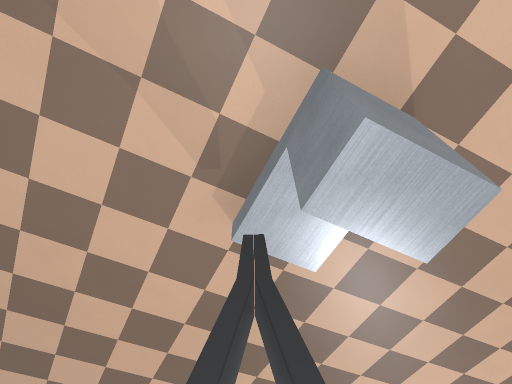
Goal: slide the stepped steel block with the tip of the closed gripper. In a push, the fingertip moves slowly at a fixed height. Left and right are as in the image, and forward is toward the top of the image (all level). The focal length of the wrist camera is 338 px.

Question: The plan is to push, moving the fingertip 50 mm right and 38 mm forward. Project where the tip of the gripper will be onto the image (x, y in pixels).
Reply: [390, 174]

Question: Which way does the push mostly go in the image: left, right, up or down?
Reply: right

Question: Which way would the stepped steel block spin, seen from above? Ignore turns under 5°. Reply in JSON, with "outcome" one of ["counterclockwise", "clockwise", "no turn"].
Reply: {"outcome": "counterclockwise"}

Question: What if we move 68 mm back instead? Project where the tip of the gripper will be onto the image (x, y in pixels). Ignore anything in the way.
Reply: [254, 351]
